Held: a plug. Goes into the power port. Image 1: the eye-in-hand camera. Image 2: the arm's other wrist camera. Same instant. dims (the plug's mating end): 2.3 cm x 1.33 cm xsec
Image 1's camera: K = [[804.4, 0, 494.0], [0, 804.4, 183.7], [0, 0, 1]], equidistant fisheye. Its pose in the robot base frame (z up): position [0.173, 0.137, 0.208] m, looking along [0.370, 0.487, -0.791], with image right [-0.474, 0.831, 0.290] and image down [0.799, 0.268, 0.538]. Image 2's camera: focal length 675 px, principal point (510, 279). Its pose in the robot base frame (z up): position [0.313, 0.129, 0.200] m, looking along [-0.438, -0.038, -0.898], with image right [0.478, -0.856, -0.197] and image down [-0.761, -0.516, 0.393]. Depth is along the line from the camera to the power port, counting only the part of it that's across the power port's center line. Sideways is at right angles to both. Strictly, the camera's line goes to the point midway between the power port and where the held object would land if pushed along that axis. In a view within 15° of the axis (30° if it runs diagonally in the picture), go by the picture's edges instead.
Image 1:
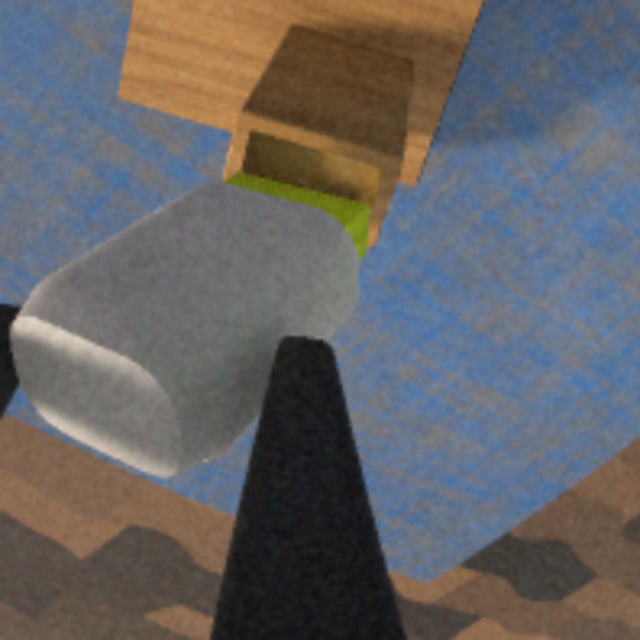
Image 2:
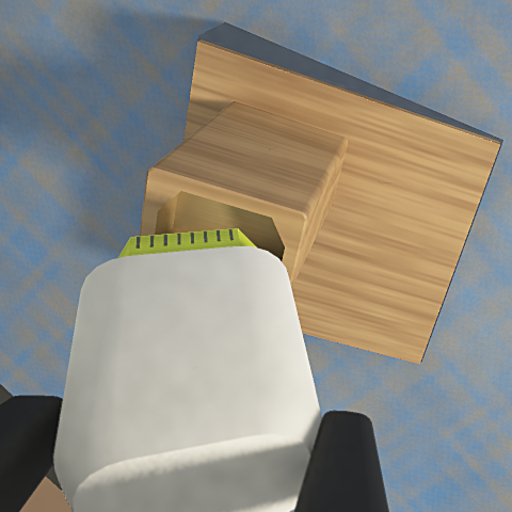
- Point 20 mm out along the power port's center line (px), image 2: (181, 288)
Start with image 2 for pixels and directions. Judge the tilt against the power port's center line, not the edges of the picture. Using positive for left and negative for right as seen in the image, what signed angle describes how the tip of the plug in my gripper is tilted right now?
20°
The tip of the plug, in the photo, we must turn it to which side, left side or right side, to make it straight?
right
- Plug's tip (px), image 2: (190, 264)
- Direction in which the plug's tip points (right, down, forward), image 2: [-0.37, -0.56, 0.74]
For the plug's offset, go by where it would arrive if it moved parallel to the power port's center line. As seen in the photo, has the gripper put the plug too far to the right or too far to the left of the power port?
It has put it too far to the left.
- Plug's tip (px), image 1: (301, 226)
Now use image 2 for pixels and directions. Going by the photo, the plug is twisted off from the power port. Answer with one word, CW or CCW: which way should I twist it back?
CW
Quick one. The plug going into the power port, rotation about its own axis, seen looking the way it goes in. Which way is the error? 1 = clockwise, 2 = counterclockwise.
2
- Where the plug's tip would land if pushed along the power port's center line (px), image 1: (313, 186)
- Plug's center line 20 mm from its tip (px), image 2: (194, 337)
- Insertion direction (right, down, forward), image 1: [-0.05, -0.48, 0.87]
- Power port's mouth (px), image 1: (307, 183)
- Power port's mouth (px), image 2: (221, 235)
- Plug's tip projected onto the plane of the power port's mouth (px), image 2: (215, 233)
